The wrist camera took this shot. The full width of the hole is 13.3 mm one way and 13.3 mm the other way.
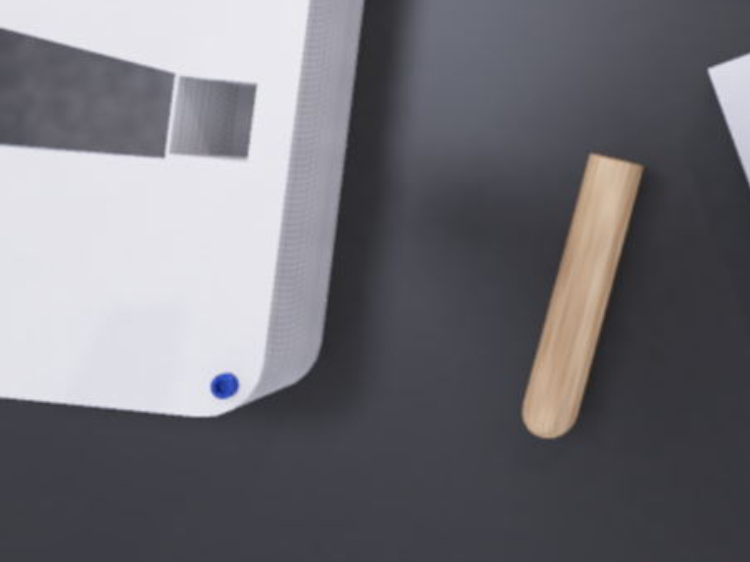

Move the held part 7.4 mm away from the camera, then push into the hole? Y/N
No. Swing the held part's tail end 2.5 deg down in the image and 7.2 deg away from the camera, pivoting on its tip. Then make that move, and guide it straight in.
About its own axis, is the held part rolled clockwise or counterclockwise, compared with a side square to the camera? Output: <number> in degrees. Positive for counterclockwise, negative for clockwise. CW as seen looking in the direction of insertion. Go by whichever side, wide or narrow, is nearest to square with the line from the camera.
+5.7
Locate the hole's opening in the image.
(213, 118)
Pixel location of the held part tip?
(123, 112)
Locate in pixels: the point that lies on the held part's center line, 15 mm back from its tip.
(48, 100)
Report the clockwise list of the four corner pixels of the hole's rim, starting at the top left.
(178, 75), (257, 83), (247, 162), (168, 154)
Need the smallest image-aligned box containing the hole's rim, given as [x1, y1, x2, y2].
[168, 75, 257, 162]
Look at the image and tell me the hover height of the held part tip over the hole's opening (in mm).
30.7
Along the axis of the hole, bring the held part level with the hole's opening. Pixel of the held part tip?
(257, 124)
